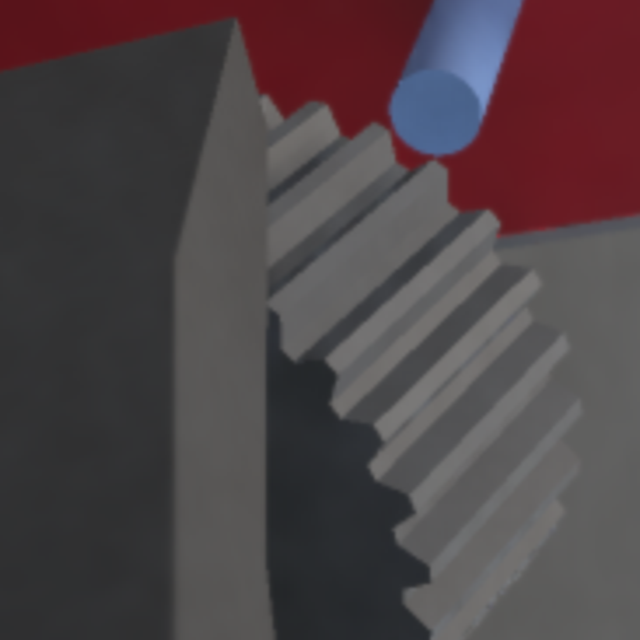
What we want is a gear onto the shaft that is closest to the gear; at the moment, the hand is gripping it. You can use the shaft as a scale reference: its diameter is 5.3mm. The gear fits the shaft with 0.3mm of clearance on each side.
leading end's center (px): (326,356)
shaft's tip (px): (435,112)
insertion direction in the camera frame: [0.14, -0.35, 0.93]
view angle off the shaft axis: 24°
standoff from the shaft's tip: 30.7 mm
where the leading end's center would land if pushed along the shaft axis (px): (426,104)
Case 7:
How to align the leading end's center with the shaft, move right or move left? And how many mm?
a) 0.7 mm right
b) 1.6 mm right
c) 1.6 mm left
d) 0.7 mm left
a
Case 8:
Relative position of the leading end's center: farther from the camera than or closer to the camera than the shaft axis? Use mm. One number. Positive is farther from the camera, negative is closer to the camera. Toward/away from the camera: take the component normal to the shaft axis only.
-0.2
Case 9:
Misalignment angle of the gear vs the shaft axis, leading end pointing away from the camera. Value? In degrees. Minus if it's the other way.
-12
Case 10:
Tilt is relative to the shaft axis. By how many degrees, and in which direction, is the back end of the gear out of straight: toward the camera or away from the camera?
12°, away from the camera
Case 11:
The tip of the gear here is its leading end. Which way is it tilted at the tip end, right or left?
right
